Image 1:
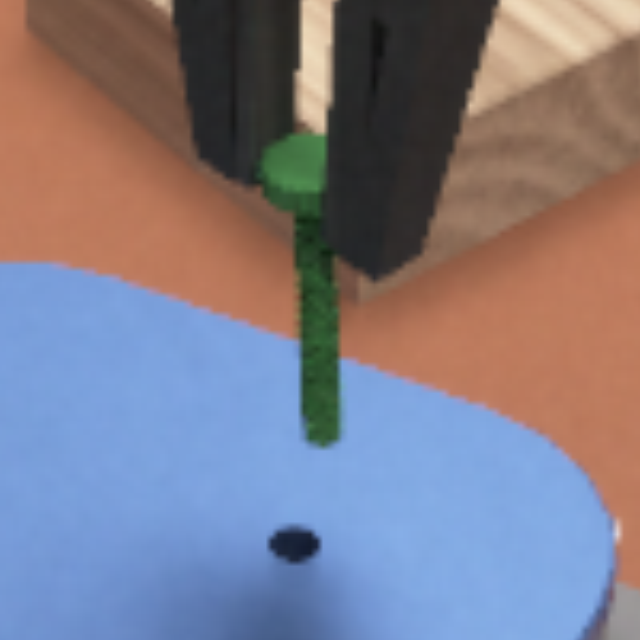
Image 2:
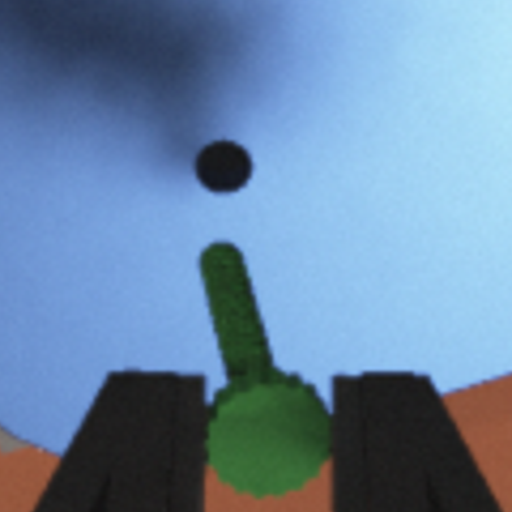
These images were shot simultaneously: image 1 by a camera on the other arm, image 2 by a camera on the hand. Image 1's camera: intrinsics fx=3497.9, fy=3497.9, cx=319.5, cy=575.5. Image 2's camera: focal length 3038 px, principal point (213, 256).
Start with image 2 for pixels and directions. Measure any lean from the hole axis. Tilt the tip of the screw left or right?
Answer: Right
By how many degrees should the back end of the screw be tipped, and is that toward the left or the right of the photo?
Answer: 6°, toward the left.
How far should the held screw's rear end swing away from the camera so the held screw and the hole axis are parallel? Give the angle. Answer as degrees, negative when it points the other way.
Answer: -1
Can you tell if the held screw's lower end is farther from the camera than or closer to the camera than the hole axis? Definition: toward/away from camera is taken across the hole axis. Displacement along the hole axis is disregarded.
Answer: Farther
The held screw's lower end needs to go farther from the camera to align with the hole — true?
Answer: No
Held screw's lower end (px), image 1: (322, 435)
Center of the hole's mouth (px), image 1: (294, 544)
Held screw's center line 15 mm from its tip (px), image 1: (316, 269)
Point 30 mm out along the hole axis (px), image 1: (302, 237)
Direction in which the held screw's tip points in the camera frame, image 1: [0.03, 0.75, 0.66]
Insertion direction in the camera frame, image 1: [-0.02, 0.70, 0.72]
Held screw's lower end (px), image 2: (220, 260)
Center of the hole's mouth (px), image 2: (223, 167)
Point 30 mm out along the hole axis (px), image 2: (232, 365)
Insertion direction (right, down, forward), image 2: [-0.01, -0.40, 0.92]
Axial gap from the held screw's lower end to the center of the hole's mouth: 0.99 cm
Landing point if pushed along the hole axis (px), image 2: (218, 200)
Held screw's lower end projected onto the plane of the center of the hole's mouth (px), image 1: (319, 531)
